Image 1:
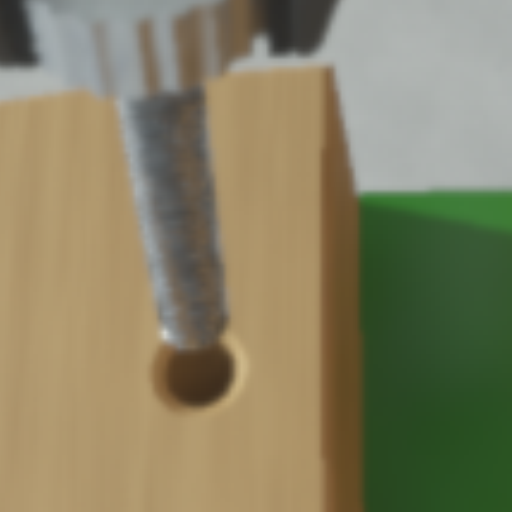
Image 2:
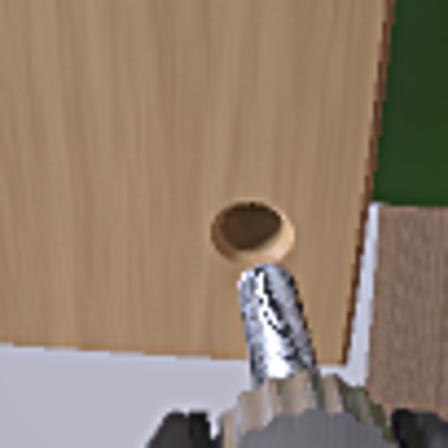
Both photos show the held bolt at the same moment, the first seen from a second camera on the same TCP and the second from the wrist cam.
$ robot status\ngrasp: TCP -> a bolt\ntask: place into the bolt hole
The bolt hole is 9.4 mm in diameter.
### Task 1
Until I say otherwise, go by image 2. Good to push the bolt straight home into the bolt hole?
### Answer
Not yet. Swing the bolt's back end 6.1 deg left and 19.0 deg away from the camera, pivoting on its tip. Shift the bolt 2.6 mm left and 1.7 mm away from the camera. Then slide it straight in.
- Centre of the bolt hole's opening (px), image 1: [198, 369]
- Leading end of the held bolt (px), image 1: [195, 322]
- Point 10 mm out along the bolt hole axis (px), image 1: [178, 346]
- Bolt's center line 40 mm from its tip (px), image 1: [153, 40]
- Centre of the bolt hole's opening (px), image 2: [251, 234]
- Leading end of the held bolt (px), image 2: [267, 288]
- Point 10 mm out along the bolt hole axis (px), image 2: [248, 280]
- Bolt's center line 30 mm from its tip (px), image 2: [290, 397]
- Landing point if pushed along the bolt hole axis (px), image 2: [270, 226]
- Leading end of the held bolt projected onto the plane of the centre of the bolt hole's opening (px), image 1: [219, 355]
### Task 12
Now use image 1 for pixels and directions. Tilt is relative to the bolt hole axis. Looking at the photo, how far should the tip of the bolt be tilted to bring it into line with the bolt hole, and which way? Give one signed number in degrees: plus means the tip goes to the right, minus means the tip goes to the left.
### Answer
5.8°
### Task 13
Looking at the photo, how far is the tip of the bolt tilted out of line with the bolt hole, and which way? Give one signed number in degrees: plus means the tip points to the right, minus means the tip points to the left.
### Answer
-5.8°
